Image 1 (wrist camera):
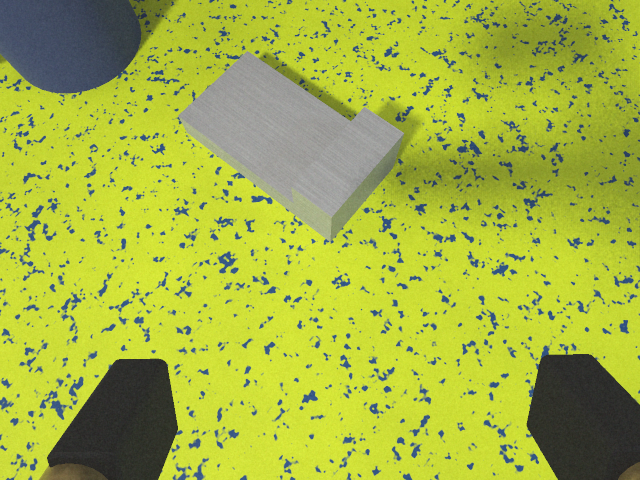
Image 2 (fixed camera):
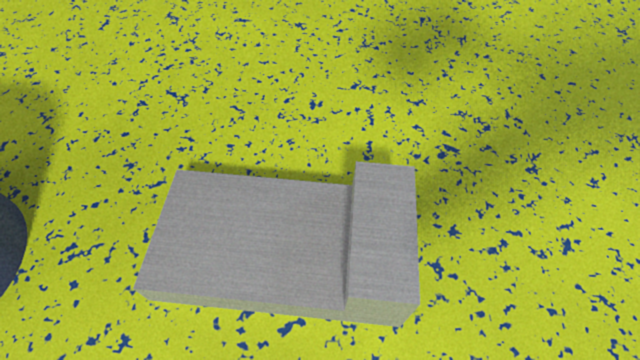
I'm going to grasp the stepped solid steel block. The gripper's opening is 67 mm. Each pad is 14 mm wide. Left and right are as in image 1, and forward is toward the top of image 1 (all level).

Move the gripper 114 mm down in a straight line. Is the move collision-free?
Yes
